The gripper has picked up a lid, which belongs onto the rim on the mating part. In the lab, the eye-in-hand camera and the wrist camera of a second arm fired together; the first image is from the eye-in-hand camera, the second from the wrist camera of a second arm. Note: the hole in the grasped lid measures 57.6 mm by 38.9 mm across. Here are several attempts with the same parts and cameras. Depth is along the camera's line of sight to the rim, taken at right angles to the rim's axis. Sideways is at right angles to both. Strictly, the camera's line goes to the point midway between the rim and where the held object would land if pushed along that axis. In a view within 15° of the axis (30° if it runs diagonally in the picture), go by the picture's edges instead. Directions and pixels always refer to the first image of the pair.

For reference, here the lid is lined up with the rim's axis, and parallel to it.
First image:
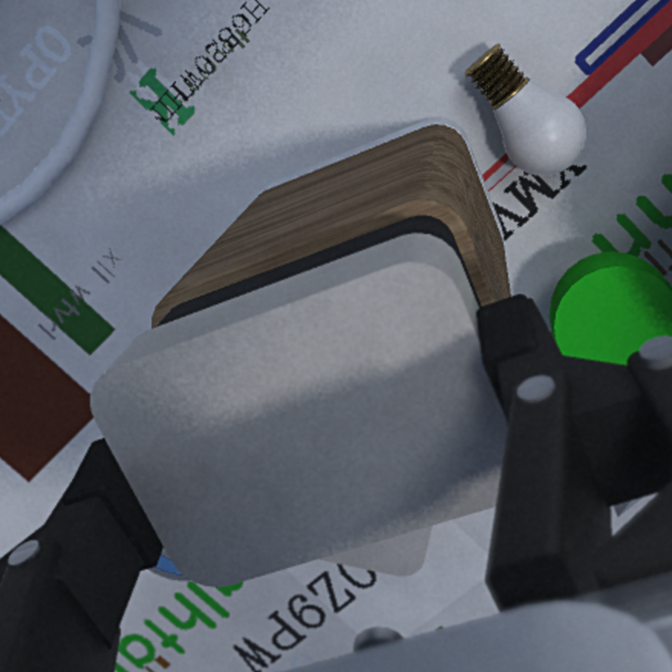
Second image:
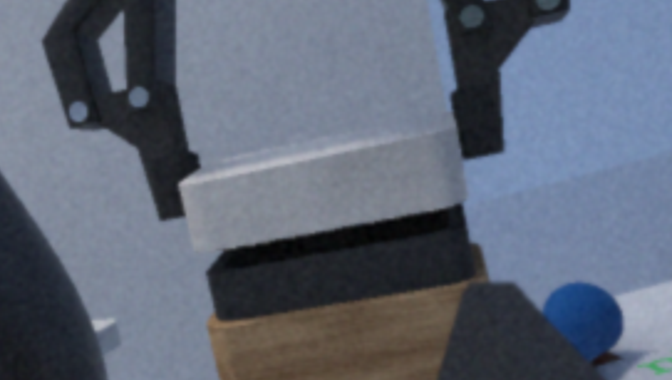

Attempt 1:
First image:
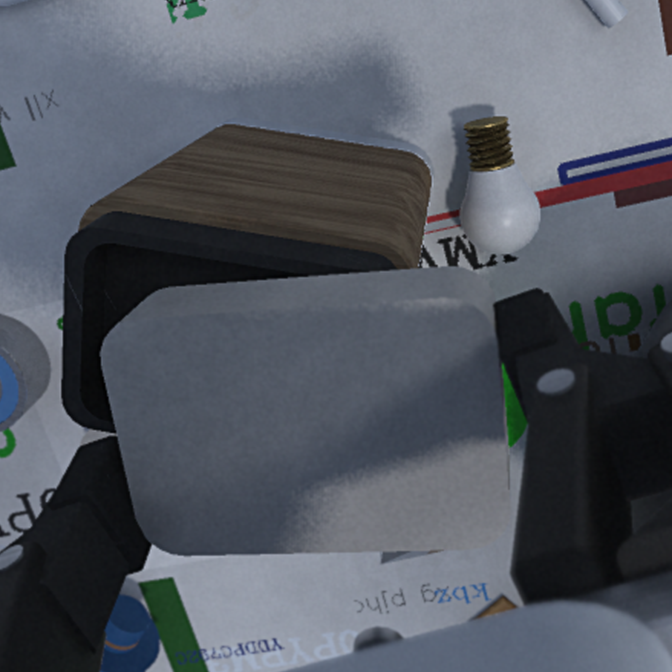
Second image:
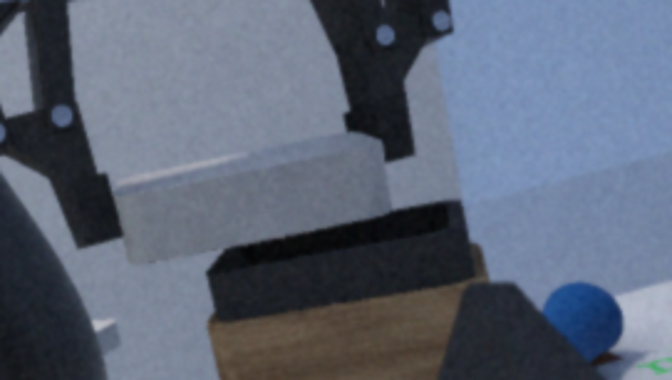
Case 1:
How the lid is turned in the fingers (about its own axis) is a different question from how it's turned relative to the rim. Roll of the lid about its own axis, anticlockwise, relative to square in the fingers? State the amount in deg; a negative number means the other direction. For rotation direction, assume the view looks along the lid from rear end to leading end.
-16
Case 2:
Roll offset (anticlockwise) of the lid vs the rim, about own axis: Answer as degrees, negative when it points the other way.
15
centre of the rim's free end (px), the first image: [222, 354]

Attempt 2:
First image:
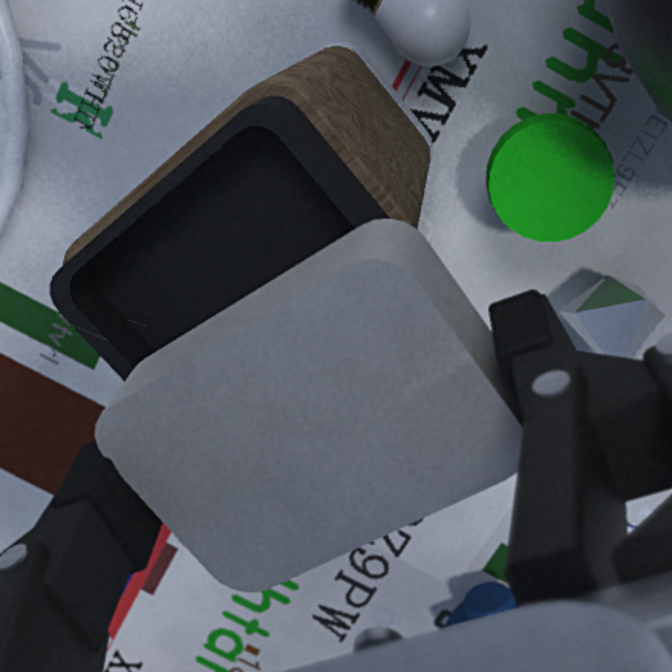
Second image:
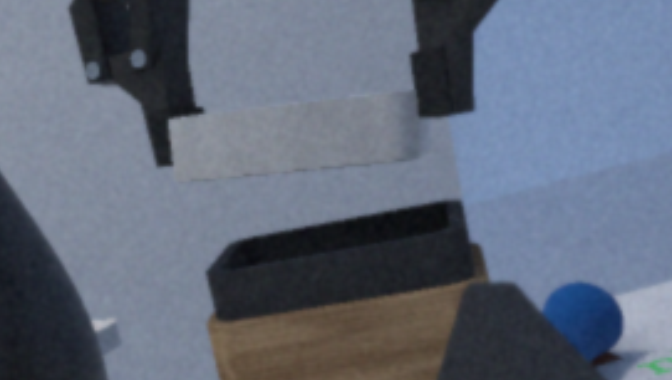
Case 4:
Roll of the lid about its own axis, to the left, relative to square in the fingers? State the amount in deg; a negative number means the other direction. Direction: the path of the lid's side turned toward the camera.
12
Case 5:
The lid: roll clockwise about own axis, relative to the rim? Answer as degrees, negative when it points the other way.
5
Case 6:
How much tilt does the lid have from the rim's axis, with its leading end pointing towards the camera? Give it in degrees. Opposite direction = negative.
7
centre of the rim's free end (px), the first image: [218, 276]
